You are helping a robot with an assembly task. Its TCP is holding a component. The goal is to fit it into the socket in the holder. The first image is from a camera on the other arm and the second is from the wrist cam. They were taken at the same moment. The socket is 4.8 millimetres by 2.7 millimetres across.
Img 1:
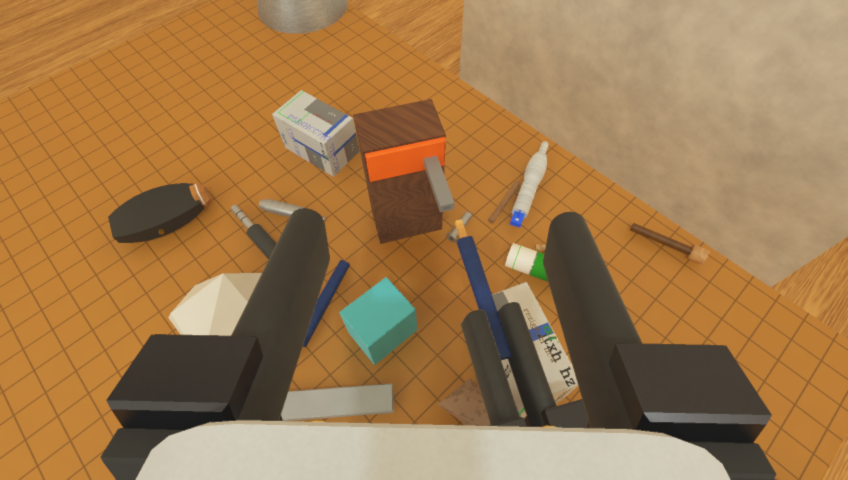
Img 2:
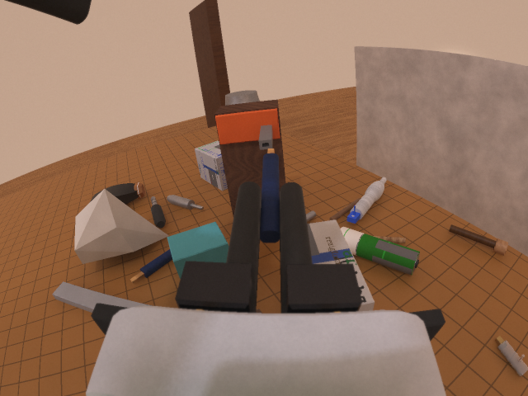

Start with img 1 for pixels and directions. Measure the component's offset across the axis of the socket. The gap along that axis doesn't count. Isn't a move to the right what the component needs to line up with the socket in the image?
No
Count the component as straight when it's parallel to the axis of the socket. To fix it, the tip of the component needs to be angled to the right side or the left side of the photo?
It needs to be angled to the left side.
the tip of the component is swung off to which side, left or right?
right
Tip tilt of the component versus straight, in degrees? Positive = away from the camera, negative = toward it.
-5°
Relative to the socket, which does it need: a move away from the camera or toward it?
toward
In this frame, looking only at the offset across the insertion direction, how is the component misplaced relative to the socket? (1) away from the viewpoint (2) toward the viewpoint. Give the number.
1
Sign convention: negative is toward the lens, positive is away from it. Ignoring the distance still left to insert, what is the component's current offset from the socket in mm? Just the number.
1.2
